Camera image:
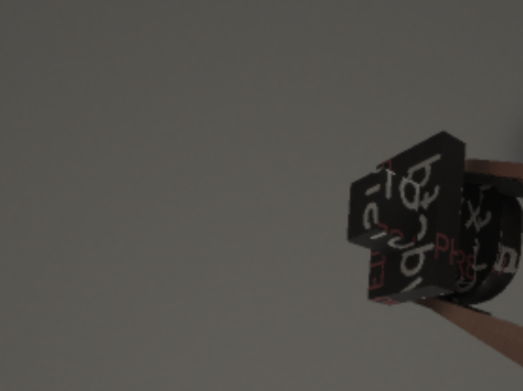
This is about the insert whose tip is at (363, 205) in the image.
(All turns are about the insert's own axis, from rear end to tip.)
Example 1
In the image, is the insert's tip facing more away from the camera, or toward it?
toward
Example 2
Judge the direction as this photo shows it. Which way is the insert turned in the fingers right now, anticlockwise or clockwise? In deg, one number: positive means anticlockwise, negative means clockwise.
+23
